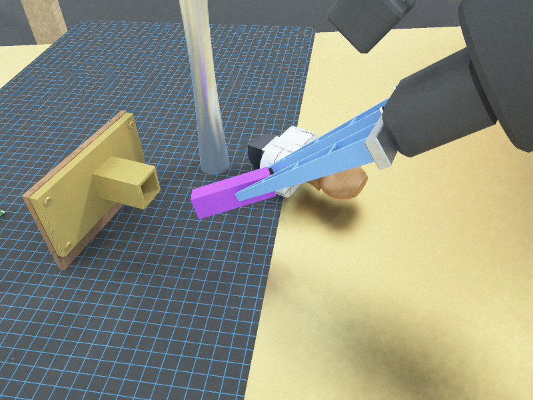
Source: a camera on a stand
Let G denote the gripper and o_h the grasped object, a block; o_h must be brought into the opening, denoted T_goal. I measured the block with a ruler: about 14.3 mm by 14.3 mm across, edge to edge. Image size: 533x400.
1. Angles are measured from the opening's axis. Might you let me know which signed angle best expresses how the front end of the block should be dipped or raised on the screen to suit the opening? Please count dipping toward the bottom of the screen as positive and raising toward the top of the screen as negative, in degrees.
-30.8°
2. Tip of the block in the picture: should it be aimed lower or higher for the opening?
higher
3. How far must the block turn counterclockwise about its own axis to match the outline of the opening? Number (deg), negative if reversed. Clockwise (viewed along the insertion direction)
10.6
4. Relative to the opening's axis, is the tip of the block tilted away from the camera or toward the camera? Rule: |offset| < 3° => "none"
Toward
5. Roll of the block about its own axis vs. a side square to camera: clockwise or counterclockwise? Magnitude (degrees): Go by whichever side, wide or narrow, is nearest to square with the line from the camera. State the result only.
25.9° counterclockwise
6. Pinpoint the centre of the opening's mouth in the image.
(149, 187)
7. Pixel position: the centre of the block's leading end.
(195, 204)
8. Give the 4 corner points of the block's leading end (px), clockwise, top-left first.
(192, 189), (200, 208), (199, 219), (190, 200)
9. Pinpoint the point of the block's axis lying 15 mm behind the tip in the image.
(218, 197)
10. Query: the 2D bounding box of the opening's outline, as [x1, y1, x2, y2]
[140, 171, 158, 204]
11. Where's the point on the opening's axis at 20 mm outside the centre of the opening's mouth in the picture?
(177, 194)
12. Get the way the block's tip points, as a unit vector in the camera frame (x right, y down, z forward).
[-0.95, 0.29, 0.08]
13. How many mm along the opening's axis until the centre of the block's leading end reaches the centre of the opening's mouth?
33.2 mm
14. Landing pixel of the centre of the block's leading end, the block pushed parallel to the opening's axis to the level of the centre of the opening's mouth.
(150, 192)
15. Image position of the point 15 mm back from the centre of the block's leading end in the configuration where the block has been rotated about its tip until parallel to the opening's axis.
(217, 209)
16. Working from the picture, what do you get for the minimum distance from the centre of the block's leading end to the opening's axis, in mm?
3.3
